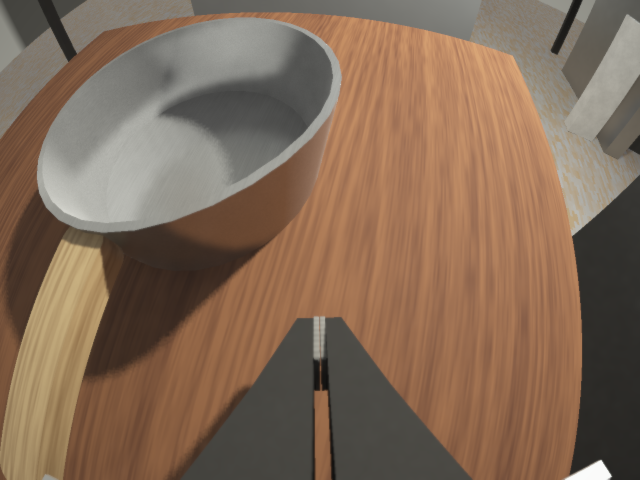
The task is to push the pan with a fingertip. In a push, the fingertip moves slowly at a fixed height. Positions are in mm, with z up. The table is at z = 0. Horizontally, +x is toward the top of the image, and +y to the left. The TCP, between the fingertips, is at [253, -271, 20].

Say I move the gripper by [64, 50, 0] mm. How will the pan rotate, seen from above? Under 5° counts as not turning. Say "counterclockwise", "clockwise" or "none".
none

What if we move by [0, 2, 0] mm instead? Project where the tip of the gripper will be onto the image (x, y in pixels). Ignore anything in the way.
[312, 332]

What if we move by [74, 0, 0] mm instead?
[319, 161]

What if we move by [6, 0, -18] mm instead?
[319, 325]

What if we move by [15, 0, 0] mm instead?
[319, 289]
